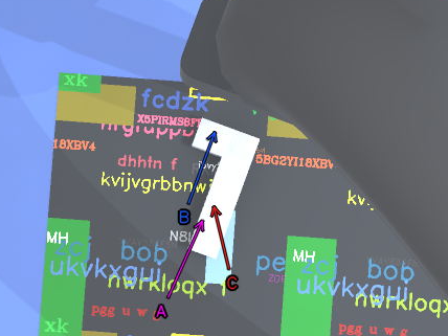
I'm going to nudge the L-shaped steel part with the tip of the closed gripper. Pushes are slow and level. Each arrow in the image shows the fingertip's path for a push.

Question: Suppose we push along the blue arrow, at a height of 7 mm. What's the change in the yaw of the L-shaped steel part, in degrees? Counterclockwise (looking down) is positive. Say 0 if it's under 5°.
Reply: -9

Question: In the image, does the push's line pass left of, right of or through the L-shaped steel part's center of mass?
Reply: Left of it

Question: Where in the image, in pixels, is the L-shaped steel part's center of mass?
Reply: (221, 182)

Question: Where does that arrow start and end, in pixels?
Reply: From (188, 203) to (214, 132)
